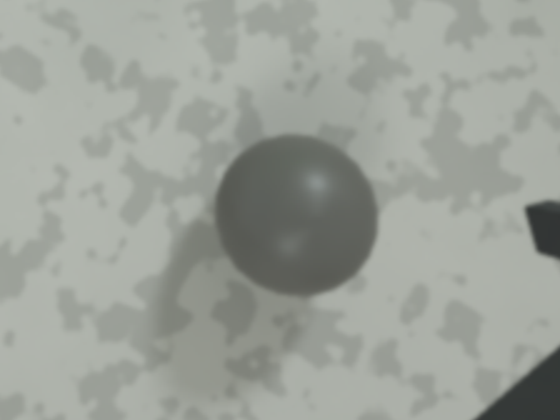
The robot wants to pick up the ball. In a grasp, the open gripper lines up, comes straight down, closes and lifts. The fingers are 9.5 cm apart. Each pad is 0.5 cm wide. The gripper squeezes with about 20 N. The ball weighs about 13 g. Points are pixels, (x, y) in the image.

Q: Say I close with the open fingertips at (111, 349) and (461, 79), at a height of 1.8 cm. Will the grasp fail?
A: No
